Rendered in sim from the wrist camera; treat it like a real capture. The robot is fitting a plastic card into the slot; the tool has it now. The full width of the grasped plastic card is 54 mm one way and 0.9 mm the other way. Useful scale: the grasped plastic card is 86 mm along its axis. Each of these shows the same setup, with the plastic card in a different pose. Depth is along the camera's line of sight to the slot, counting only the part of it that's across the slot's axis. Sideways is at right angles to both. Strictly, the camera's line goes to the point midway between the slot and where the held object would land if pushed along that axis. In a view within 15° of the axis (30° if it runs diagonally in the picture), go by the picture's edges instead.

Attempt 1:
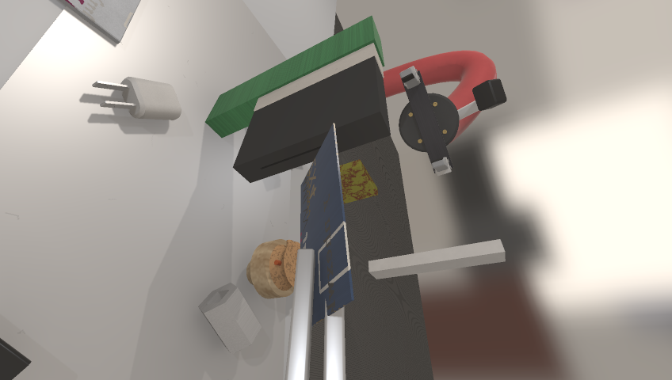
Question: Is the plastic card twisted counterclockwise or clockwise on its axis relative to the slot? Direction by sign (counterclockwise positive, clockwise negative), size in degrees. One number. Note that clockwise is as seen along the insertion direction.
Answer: 40
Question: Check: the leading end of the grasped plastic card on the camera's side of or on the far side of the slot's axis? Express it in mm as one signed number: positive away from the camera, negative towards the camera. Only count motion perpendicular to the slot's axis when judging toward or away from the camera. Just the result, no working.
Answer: -10.8
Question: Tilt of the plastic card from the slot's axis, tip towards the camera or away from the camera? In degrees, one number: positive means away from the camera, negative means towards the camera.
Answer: -1
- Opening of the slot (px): (295, 156)
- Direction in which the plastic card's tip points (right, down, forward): [-0.07, -0.80, 0.60]

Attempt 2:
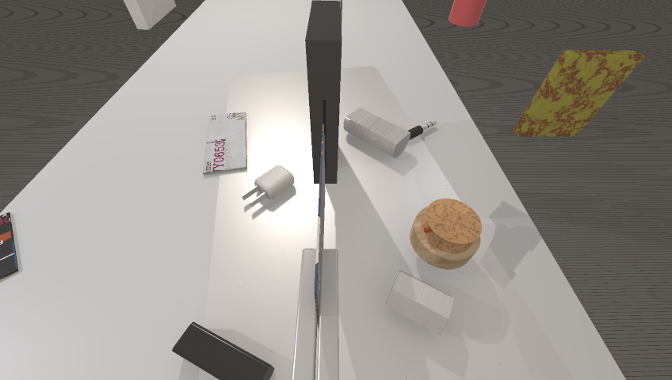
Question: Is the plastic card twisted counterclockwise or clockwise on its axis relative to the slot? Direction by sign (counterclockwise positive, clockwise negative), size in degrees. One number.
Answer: 0
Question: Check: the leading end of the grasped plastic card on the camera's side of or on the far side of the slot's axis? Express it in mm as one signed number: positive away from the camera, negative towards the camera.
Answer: 0.0
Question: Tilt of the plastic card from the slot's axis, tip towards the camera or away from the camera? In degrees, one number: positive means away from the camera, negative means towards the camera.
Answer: 0
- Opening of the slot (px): (324, 138)
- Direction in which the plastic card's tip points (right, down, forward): [0.00, -0.76, 0.65]

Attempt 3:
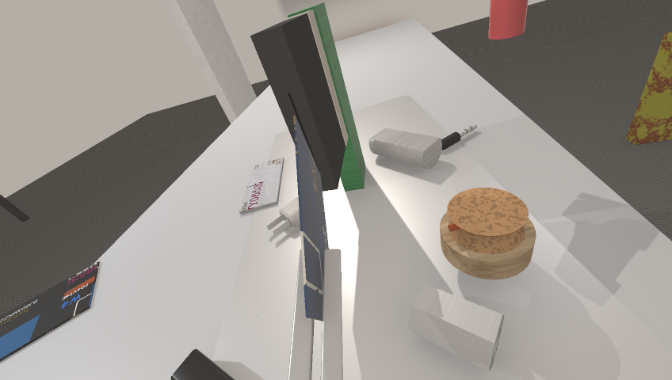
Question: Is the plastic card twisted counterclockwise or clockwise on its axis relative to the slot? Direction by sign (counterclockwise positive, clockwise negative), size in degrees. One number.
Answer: -6
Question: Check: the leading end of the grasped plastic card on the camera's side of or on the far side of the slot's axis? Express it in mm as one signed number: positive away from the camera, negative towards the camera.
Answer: -4.8
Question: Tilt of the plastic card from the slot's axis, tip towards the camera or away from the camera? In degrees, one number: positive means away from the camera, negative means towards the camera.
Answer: -16
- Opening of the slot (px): (305, 135)
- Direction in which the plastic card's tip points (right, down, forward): [-0.12, -0.86, 0.49]

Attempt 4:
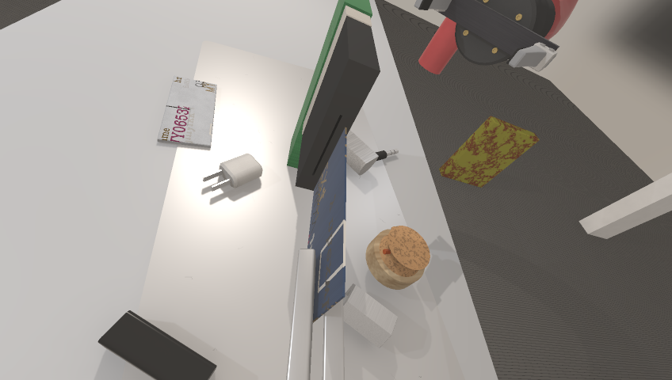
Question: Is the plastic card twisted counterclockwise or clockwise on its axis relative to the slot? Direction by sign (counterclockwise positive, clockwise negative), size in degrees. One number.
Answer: 0
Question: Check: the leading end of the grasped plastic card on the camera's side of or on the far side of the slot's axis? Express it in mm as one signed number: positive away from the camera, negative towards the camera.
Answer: -6.9
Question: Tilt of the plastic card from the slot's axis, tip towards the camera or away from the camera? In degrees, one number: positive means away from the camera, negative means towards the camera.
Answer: 0
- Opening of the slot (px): (325, 148)
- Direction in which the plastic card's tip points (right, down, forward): [0.03, -0.76, 0.65]

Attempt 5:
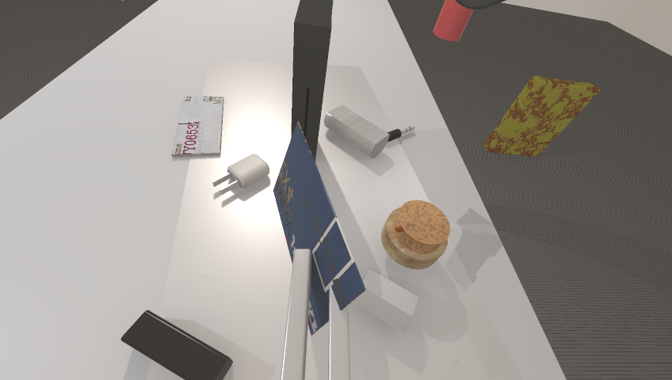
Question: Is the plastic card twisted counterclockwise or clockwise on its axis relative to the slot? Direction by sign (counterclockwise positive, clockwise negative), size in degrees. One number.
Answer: -14
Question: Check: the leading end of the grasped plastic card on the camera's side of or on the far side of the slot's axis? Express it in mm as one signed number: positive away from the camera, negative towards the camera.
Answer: 3.0
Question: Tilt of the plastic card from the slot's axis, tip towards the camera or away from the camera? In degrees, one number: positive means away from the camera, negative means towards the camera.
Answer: -1
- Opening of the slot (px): (305, 127)
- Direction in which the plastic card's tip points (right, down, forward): [-0.33, -0.77, 0.54]

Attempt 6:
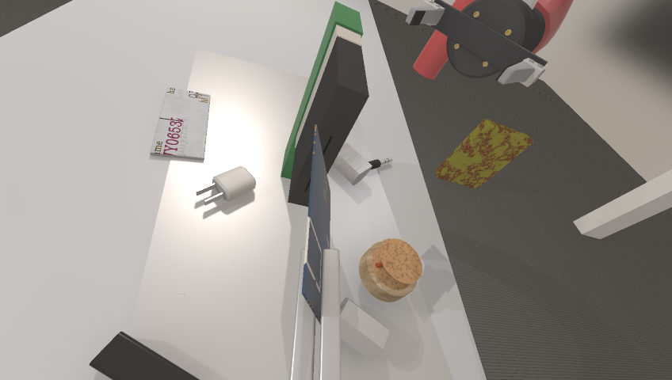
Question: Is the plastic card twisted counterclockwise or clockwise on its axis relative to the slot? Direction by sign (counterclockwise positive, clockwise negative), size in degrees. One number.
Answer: 28
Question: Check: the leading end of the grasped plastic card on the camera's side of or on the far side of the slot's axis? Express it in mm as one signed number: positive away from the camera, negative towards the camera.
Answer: -16.0
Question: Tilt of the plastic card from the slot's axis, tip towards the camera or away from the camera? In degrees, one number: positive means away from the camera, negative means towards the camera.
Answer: 0
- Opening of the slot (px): (316, 167)
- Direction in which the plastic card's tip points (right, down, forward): [0.00, -0.76, 0.65]

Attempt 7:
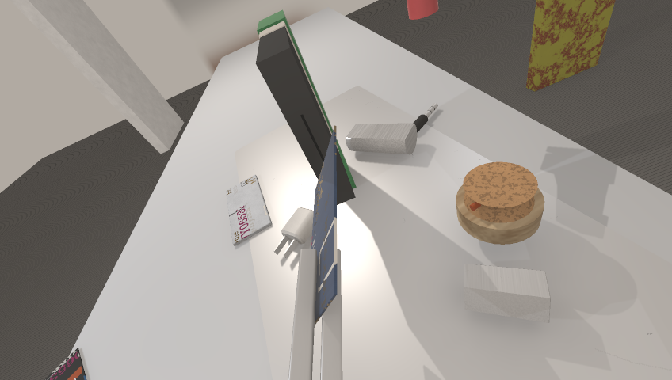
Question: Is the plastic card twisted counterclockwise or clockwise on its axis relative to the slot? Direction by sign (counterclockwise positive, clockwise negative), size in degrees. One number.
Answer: -33
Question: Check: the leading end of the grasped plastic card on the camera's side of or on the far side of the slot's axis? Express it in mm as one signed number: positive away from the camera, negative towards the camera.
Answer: 2.3
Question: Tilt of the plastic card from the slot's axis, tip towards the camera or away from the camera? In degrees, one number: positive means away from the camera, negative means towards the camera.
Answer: -8
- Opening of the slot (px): (320, 154)
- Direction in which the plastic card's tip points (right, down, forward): [0.00, -0.76, 0.65]

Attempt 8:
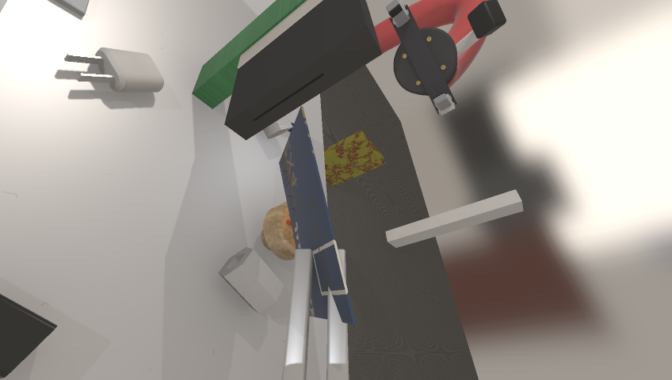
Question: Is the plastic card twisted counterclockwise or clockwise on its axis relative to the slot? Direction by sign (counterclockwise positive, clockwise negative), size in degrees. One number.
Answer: 38
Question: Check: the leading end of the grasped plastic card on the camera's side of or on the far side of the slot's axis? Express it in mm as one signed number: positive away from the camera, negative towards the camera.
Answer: -2.9
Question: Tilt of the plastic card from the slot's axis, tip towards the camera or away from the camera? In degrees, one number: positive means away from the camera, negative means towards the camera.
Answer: -15
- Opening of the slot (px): (285, 99)
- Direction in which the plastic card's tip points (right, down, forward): [-0.24, -0.93, 0.28]
